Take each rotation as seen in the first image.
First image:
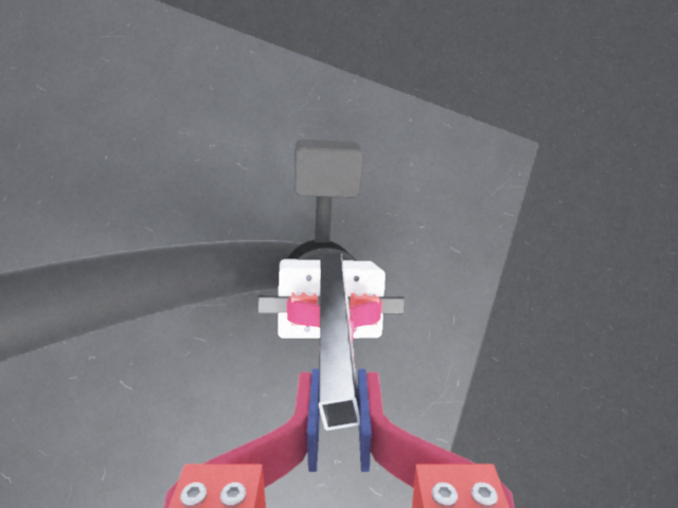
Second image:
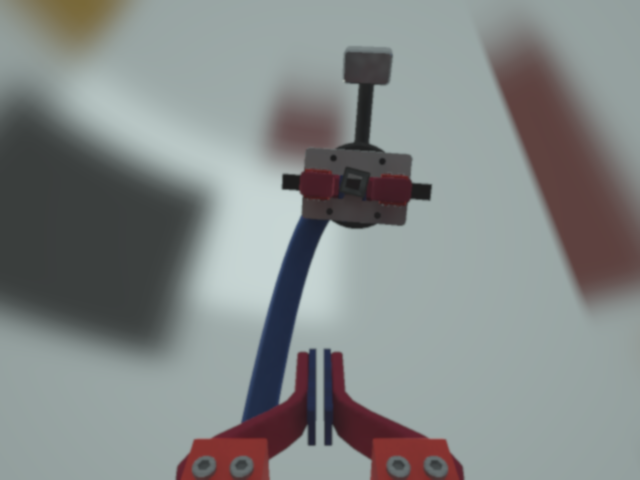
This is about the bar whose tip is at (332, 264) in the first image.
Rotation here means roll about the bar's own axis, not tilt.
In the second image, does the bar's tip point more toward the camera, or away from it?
Toward
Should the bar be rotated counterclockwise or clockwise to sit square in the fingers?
Clockwise
